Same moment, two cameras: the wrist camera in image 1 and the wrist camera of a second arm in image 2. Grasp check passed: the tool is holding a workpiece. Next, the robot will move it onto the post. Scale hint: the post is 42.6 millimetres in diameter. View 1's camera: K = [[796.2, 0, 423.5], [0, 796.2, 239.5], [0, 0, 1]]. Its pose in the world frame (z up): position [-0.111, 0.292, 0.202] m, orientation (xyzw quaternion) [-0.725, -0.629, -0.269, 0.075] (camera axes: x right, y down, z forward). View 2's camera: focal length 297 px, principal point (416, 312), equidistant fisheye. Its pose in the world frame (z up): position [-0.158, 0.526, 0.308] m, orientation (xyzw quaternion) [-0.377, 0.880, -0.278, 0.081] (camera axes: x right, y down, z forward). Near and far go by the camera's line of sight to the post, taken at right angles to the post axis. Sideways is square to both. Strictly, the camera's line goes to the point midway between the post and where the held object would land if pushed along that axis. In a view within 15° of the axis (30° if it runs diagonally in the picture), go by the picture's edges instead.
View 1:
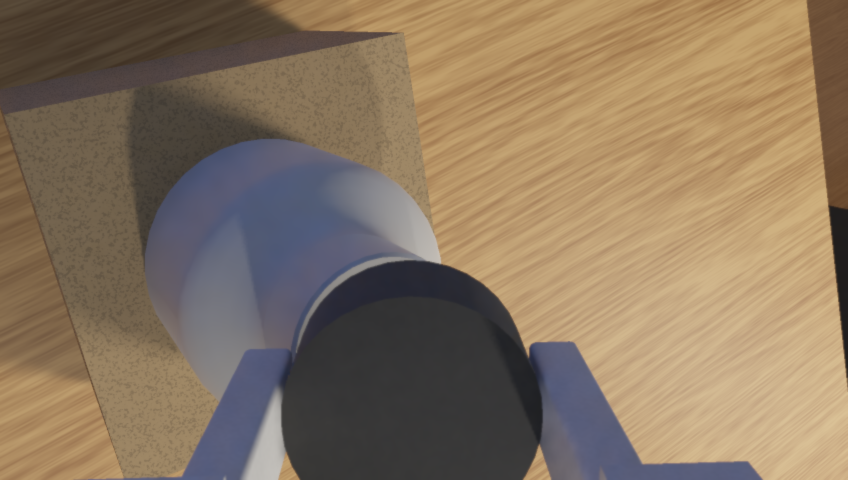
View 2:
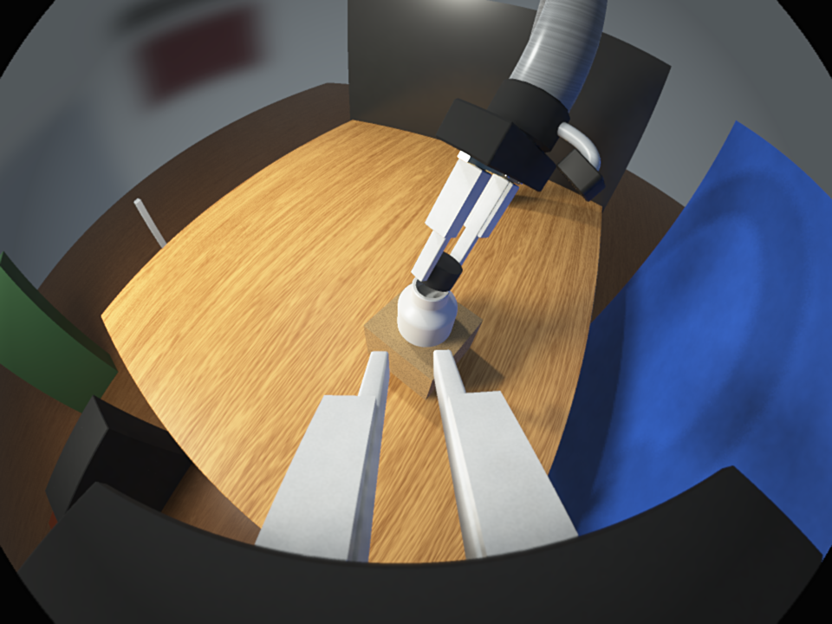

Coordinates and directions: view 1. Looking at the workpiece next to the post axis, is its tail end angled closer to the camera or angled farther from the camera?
closer
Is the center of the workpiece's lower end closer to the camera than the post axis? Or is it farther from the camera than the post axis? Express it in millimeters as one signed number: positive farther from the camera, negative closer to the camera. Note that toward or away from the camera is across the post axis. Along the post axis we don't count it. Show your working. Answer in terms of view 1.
View 1: leading end at (411, 368), post at (383, 346)
View 2: leading end at (432, 277), post at (431, 285)
Let g be the gap along the axis, d the offset away from view 1's camera, and s the offset downward in view 1
s ≈ 0.1 mm
In view 1 it looks 7.3 mm out along the axis: 0.56 g + 0.83 d = 7.3
In view 2 it looks 8.4 mm out along the axis: 0.63 g - 0.08 d + 0.77 s = 8.4
Solving: g = 13.2 mm, d = -0.1 mm
So: -0.1
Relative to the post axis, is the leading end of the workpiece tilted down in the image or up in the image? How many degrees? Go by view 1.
18° up
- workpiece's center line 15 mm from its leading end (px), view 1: (411, 400)
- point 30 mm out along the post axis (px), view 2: (434, 267)
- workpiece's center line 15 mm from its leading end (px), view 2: (439, 266)
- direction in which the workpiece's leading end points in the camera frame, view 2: [-0.42, 0.71, 0.56]
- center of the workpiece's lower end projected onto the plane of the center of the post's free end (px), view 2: (431, 285)
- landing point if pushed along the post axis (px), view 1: (383, 346)
